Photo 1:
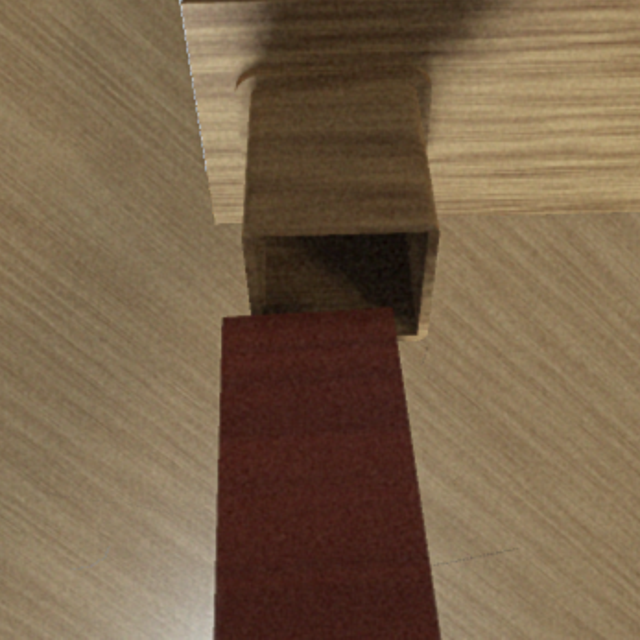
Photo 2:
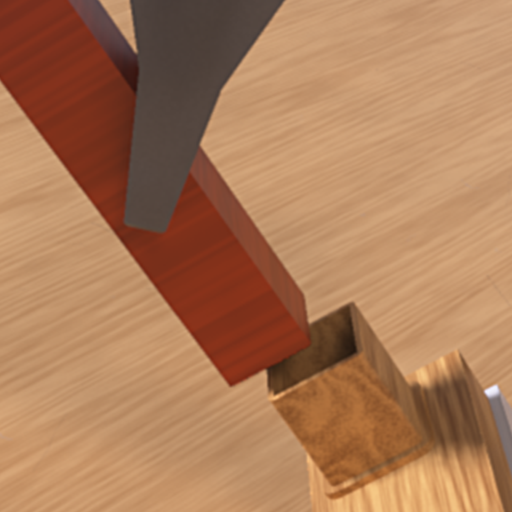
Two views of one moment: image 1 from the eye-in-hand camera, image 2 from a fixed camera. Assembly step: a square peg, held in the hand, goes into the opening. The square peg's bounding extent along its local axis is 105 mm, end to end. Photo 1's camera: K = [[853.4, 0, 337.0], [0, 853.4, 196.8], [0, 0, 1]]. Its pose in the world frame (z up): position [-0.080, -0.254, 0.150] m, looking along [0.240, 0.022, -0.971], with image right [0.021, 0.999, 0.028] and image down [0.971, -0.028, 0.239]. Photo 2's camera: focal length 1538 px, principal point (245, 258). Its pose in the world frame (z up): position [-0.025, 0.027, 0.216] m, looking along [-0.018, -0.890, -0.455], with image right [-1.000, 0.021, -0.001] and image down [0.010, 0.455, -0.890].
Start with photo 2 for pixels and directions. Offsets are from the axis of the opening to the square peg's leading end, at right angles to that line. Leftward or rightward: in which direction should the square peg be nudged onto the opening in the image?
Rightward
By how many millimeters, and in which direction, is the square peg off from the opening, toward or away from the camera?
6 mm away from the camera
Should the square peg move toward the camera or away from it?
toward
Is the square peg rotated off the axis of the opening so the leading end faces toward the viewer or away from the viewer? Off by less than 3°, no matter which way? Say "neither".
neither
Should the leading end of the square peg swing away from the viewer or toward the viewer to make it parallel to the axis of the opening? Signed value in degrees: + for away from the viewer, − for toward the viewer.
-2
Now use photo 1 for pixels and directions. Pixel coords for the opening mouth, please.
(341, 289)
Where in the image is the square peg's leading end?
(309, 356)
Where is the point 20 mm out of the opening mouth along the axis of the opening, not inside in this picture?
(348, 440)
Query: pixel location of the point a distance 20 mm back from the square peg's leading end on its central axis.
(318, 513)
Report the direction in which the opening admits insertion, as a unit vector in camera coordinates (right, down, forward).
[-0.04, -0.71, 0.70]
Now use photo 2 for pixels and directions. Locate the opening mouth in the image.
(312, 350)
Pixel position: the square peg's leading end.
(269, 342)
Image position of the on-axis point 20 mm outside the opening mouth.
(263, 278)
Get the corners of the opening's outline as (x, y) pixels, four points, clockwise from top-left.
(270, 347), (349, 305), (357, 352), (273, 396)
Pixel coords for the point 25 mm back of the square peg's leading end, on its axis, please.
(206, 255)
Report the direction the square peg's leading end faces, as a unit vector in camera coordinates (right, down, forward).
[0.52, 0.74, 0.43]
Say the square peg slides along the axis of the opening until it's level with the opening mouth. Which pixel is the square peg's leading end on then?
(279, 357)
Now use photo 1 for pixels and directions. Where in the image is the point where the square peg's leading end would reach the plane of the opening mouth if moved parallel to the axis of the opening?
(309, 328)
